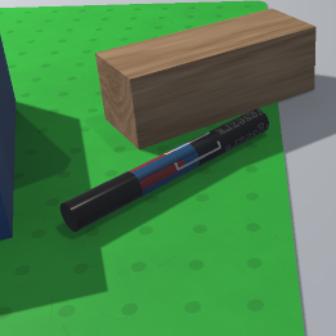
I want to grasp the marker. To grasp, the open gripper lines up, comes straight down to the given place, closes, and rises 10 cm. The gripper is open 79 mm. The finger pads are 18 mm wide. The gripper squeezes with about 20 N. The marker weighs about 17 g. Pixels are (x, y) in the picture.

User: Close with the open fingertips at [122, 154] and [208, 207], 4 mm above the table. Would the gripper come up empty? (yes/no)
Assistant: no
